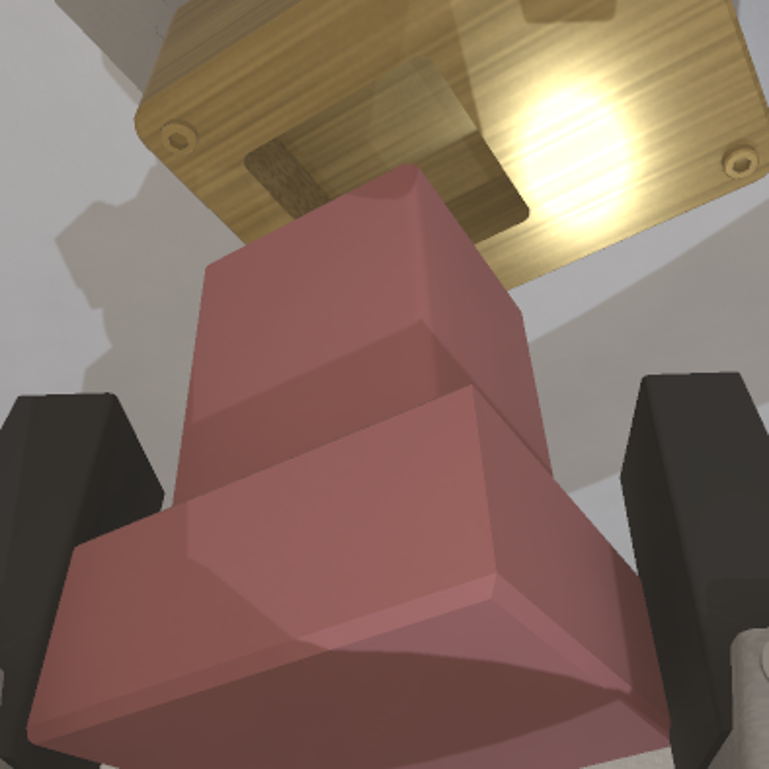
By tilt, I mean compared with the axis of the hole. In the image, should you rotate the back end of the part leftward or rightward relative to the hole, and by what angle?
Leftward, 3.4°

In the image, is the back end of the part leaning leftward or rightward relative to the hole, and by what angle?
Rightward, 3.4°

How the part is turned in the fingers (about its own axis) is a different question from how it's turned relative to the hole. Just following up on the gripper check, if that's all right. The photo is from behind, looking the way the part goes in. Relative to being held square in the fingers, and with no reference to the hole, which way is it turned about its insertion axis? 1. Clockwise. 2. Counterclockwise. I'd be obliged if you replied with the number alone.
2

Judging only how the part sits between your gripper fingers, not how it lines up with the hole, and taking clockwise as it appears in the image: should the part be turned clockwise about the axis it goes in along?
Yes

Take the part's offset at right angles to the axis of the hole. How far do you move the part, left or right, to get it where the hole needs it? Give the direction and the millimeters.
2 mm right

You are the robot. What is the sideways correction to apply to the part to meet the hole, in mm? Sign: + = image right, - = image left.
+2 mm

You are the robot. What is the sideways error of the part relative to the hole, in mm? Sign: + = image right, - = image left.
-2 mm

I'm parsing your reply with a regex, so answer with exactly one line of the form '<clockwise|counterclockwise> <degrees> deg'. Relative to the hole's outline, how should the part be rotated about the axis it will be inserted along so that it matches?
counterclockwise 2.0 deg

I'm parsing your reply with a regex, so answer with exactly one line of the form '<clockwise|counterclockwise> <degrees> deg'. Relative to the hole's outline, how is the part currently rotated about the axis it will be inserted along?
clockwise 2.0 deg

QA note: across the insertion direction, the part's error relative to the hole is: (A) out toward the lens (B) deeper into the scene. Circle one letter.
B

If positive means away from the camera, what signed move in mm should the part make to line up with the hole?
-1 mm
